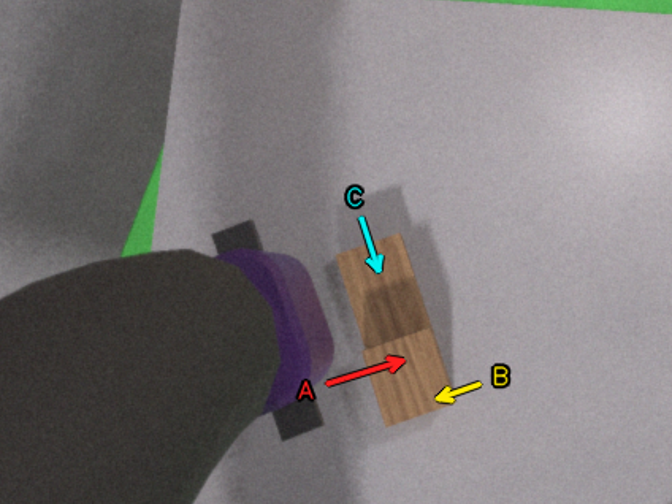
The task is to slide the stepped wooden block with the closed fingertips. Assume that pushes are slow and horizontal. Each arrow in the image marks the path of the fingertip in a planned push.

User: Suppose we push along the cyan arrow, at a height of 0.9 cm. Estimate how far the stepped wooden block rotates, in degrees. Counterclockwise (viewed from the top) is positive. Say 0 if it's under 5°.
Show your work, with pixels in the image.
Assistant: The push goes from (361, 218) to (378, 270).
In the image, it goes mostly down.
The center of mass is at (399, 339).
The push's line passes through the center of mass.
Pushing down, through the center of mass, slides it with almost no turn.
Answer: 0
